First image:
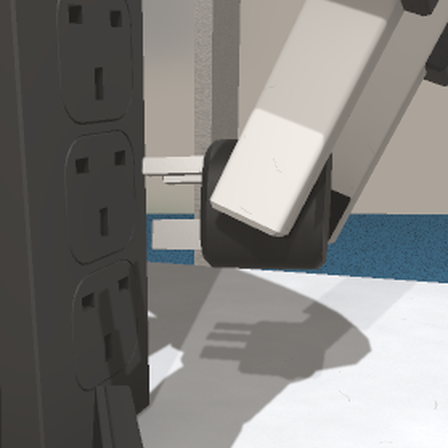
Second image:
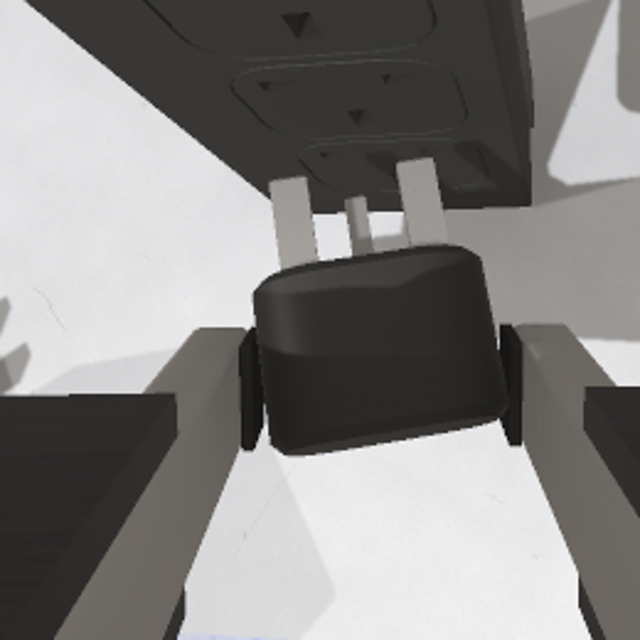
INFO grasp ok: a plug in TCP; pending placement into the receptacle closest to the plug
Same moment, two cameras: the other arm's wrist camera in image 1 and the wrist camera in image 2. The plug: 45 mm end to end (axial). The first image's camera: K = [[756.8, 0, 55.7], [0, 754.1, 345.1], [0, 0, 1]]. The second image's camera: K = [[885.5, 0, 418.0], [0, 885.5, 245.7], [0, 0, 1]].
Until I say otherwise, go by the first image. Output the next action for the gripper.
Tilt the plug's back end 2 degrees down in the image and 11 degrees towards the camera, pivoting on its tip. Turn it 12 degrees counterclockwise, as seen from its back end. Move the plug 2.5 mm up in the image. Then slide it straight in.
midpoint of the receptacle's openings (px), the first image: (103, 196)
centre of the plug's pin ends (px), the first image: (153, 207)
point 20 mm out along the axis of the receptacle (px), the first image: (167, 198)
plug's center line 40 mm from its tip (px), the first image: (306, 205)
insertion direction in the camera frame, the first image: [-0.85, -0.12, 0.52]
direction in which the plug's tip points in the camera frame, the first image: [-0.93, -0.06, 0.36]
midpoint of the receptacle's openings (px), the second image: (353, 103)
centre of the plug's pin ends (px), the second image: (353, 189)
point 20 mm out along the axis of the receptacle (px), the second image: (350, 207)
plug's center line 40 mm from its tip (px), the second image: (388, 407)
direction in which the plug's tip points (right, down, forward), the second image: [-0.17, -0.95, 0.26]
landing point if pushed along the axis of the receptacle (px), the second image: (356, 108)
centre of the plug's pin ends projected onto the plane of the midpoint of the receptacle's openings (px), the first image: (103, 205)
